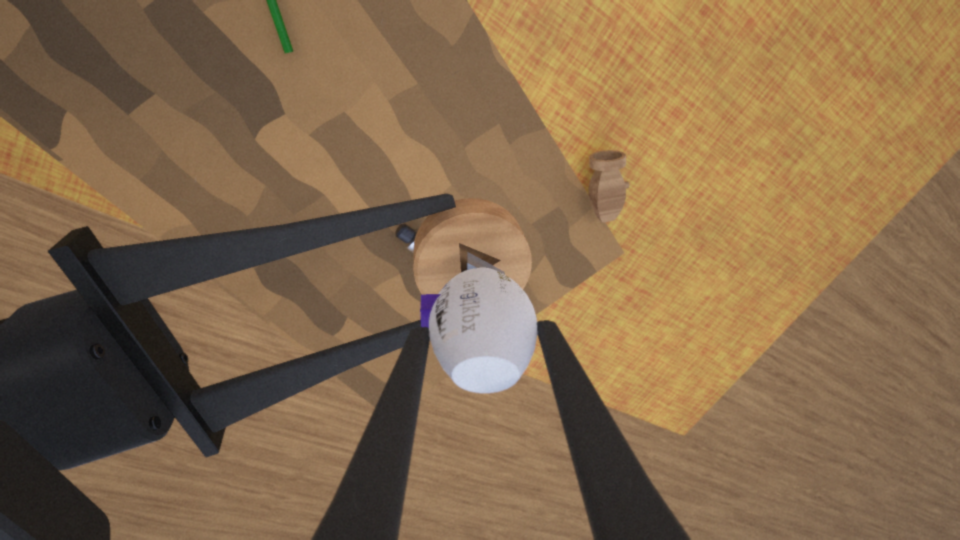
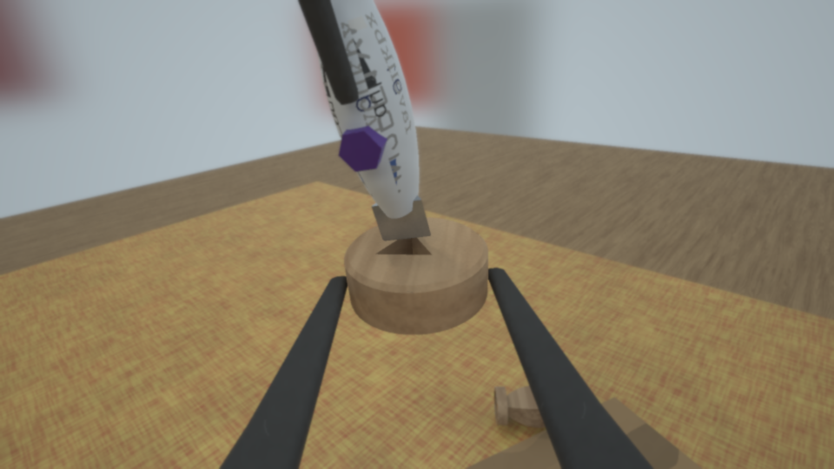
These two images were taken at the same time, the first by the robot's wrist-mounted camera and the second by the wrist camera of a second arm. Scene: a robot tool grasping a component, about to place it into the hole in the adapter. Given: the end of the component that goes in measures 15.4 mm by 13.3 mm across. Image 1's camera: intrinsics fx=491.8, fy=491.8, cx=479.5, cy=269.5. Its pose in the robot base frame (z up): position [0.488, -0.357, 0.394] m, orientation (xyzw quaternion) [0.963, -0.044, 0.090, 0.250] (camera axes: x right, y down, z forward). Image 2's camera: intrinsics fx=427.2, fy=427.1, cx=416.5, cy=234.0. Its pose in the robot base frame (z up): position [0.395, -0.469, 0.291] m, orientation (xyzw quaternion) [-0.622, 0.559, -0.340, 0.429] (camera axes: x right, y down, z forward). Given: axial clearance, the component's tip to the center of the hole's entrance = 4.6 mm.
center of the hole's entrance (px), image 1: [474, 262]
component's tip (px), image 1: [480, 271]
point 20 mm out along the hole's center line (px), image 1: [480, 290]
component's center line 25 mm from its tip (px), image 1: [481, 298]
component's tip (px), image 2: [409, 230]
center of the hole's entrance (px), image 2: [406, 246]
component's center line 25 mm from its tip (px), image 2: [387, 157]
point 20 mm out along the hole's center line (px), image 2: [400, 186]
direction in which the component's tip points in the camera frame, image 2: [0.24, 0.82, 0.52]
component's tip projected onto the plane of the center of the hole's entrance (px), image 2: [410, 243]
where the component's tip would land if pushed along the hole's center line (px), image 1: [478, 265]
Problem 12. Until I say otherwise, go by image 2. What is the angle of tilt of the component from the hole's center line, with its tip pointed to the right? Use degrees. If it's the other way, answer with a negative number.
10
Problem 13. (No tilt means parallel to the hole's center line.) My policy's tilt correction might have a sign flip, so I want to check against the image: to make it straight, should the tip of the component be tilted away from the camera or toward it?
The tip should be tilted toward the camera.
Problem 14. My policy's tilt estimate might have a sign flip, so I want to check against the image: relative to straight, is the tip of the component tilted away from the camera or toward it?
The tip is tilted away from the camera.
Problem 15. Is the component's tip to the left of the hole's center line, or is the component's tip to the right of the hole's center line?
right
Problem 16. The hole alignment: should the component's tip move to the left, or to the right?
left
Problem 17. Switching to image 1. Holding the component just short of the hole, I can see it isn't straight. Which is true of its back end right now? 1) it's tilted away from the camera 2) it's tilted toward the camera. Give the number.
2
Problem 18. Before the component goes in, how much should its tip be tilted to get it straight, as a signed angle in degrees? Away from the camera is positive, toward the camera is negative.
-10°
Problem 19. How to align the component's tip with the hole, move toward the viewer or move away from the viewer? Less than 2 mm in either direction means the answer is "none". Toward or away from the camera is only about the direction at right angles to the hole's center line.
none
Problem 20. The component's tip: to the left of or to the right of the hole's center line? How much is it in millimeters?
1.4 mm right
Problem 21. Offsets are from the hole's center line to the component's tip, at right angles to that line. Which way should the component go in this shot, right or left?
It should go left.
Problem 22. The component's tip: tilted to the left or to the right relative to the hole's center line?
right
